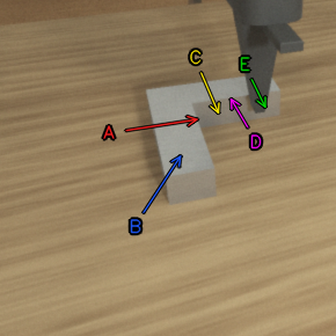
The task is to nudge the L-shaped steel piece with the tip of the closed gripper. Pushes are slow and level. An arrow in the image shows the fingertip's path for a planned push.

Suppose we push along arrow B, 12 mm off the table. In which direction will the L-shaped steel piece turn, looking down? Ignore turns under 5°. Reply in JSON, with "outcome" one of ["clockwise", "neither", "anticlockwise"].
{"outcome": "anticlockwise"}
